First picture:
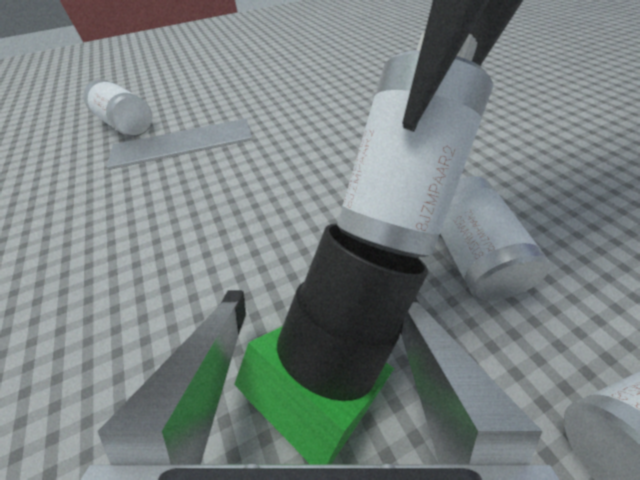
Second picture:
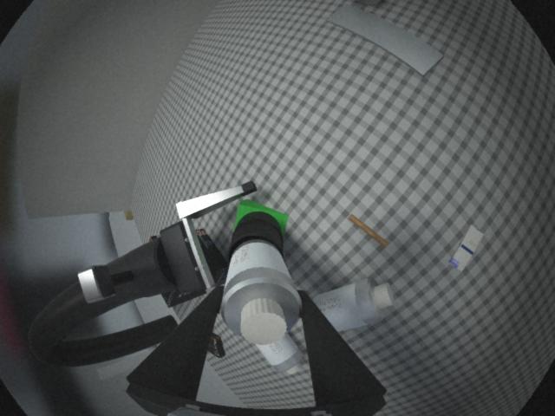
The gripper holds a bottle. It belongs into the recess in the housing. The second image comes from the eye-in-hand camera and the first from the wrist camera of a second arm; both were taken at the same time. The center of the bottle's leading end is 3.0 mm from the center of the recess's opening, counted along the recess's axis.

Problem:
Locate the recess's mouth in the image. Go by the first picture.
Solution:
[376, 247]

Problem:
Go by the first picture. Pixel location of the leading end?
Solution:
[382, 241]

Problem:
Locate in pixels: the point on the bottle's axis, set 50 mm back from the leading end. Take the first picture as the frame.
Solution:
[420, 126]

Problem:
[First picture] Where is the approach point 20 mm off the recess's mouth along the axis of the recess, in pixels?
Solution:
[395, 205]

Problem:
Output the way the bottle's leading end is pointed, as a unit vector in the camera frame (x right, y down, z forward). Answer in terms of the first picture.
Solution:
[-0.27, 0.94, 0.20]

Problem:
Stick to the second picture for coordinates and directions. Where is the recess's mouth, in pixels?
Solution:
[255, 260]

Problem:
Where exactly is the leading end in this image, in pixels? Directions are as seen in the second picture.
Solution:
[256, 263]

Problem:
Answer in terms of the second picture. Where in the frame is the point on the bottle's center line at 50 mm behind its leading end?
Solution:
[259, 294]

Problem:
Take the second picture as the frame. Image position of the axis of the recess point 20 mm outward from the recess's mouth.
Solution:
[253, 272]

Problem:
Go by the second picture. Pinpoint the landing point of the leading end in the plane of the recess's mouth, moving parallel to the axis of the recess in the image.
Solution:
[256, 261]

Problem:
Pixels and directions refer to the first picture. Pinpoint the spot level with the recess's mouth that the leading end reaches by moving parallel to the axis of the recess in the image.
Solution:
[379, 247]

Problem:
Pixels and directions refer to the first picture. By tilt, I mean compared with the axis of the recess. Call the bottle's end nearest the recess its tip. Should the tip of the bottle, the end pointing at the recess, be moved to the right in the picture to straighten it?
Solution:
No

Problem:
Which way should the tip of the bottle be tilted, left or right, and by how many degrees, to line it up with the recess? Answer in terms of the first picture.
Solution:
Left, 6 degrees

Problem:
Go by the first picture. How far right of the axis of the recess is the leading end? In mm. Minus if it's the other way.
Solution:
1.4

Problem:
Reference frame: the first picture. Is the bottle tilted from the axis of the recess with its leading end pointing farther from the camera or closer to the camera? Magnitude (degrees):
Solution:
closer, 6°

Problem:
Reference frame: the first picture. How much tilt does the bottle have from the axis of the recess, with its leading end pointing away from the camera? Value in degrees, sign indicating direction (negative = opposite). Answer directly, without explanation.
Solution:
-6
